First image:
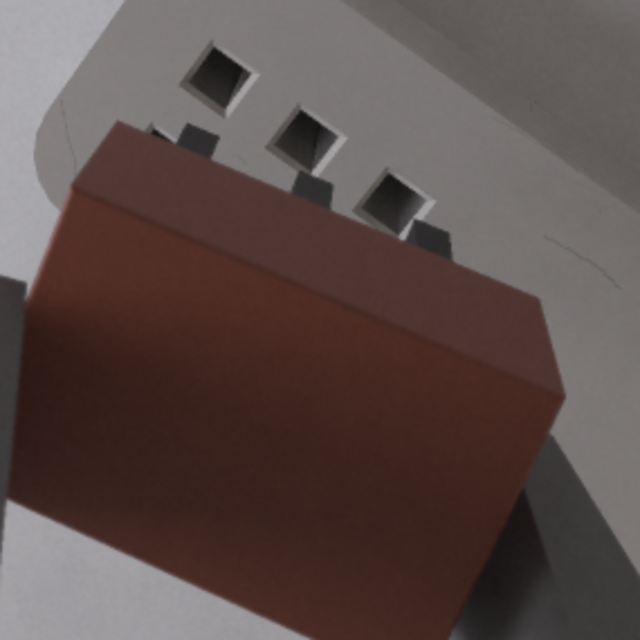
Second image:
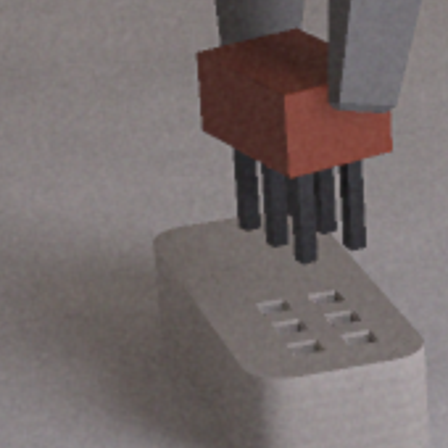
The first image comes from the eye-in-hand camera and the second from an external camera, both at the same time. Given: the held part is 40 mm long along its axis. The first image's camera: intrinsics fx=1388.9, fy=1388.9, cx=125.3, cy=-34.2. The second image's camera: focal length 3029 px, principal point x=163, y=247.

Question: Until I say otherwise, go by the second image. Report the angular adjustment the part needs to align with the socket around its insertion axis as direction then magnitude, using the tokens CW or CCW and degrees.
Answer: CW 13.9
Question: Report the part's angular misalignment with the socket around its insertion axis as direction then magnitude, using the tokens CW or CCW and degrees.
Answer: CCW 13.9
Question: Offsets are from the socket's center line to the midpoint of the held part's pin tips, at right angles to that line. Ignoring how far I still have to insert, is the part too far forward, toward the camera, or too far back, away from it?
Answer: It's too far back.
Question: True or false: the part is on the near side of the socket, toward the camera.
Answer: False
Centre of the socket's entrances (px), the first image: x=274, y=183
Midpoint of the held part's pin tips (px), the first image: x=287, y=246
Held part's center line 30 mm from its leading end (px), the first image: x=260, y=379
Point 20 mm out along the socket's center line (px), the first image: x=258, y=244
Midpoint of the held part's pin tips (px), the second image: x=301, y=237
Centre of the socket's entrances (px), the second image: x=316, y=322
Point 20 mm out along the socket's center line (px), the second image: x=311, y=236
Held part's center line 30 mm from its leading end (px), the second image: x=293, y=105
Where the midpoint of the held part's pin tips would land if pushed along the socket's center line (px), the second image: x=306, y=319
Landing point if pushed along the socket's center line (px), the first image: x=299, y=186
